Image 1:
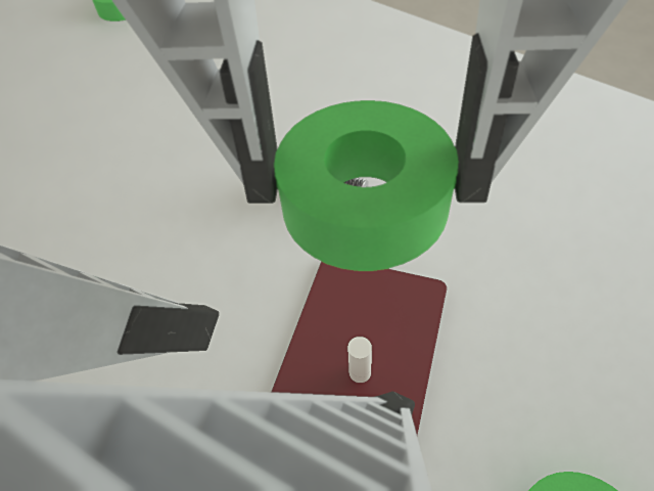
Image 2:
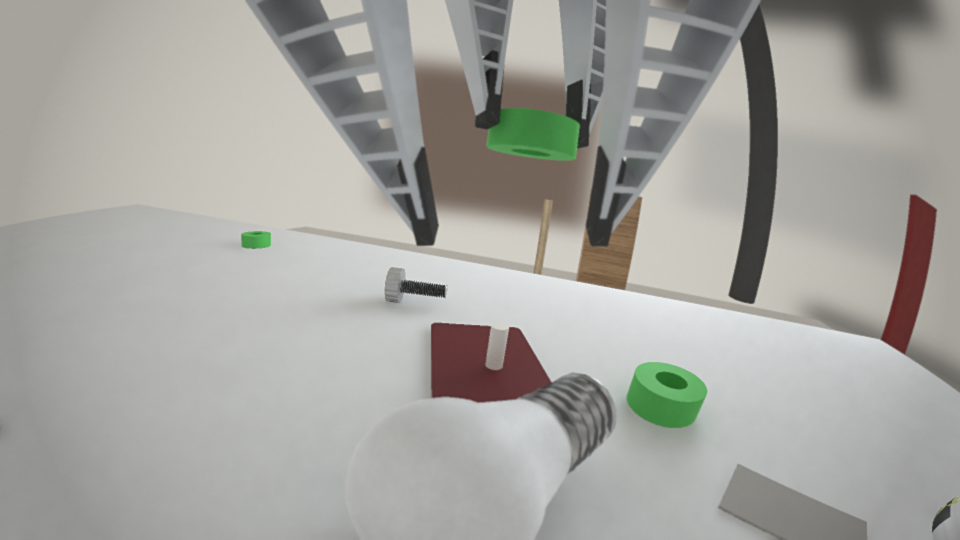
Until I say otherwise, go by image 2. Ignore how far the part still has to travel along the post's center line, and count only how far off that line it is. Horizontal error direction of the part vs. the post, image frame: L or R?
R
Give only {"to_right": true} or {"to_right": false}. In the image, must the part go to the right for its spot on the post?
{"to_right": false}
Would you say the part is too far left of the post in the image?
No
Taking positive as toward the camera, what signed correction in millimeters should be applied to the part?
-2 mm
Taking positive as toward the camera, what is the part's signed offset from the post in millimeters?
+2 mm
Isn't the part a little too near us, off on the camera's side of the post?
Yes
